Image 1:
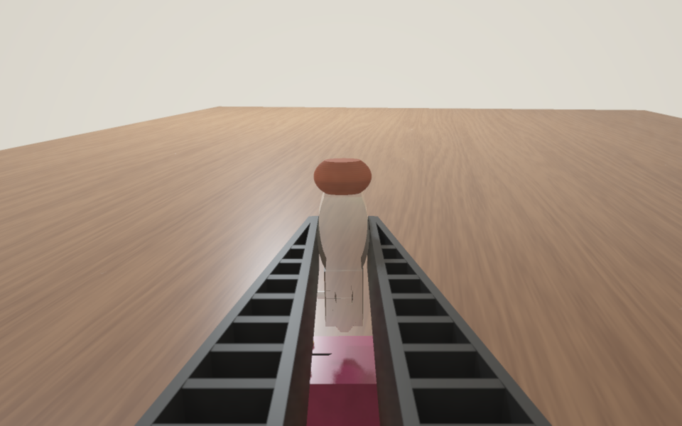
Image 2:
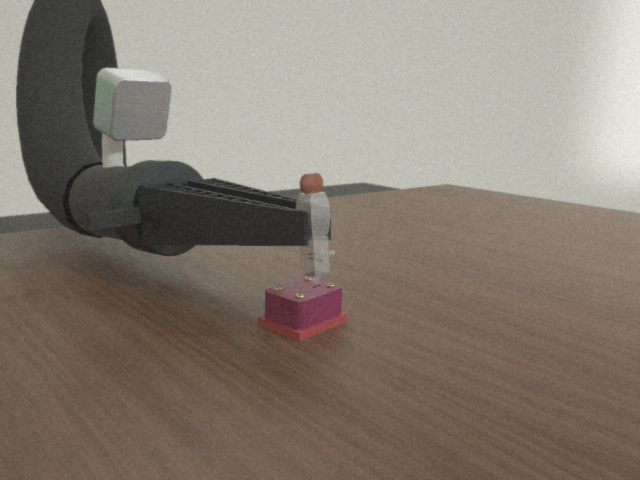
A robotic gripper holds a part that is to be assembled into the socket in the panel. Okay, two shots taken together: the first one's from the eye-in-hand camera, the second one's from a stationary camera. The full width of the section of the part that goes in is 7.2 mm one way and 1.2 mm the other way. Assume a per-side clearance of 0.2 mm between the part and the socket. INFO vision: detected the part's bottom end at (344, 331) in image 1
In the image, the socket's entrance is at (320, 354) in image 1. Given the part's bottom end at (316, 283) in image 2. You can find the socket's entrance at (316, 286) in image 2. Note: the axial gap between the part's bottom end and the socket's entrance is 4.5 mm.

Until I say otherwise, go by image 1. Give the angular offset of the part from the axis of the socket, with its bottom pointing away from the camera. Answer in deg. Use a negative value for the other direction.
5
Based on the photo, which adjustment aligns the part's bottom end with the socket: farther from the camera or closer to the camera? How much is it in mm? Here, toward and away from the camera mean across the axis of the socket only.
closer, 6 mm
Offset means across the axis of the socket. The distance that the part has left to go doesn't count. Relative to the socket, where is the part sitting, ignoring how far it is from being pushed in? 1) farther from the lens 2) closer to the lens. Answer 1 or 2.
1
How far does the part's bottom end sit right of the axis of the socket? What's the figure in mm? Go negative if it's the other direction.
8
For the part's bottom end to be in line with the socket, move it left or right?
left
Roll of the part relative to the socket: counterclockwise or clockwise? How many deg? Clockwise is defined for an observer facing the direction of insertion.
0°
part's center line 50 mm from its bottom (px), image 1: (342, 181)
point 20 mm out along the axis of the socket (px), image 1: (318, 294)
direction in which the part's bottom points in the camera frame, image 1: [0.01, 0.93, 0.37]
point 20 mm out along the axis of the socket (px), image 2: (317, 249)
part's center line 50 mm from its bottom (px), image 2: (311, 186)
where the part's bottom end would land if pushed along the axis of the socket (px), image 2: (315, 291)
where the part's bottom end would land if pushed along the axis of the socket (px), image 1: (344, 344)
